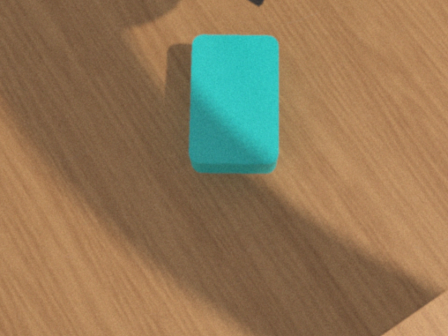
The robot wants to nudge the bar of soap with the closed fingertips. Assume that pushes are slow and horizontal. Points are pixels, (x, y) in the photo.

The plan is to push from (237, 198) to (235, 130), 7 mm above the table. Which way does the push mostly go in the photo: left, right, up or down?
up

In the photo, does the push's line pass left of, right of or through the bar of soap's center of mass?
Through it

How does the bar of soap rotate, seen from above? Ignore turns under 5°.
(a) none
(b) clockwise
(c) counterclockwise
a
